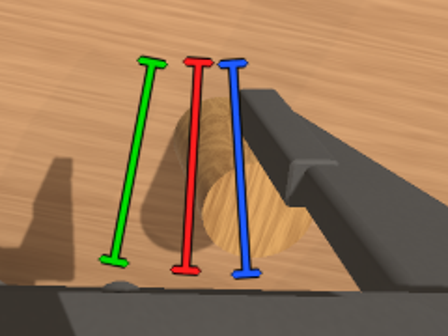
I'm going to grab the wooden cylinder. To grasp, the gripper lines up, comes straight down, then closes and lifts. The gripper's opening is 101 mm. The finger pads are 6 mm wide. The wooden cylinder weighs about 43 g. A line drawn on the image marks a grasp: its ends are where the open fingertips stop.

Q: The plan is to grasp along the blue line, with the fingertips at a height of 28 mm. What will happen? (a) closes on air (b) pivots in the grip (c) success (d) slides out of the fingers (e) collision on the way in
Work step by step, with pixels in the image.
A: Open fingertips: (232, 63) and (246, 273)
Way in: clear.
The fingers overlap it by 23 mm from their tips.
Width at the pads: 41 mm
Once gripped, the pads press on it head-on.
Weight: about 43 g
Center of mass: (236, 170), 1 mm horizontally from the middle of where it's gripped
The pads can hold that.
Answer: c
